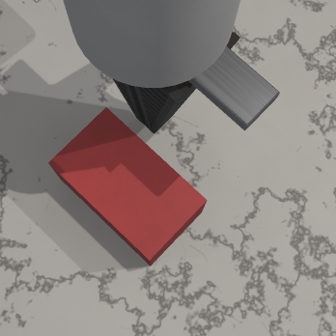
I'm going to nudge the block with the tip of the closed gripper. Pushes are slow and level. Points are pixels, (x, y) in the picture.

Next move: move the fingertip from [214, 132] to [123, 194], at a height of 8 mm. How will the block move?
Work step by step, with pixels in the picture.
In the picture, it goes mostly left.
The center of mass is at [129, 188].
The push's line passes through the center of mass.
Pushing left, through the center of mass, slides it with almost no turn.
Answer: It slides along with almost no turn.
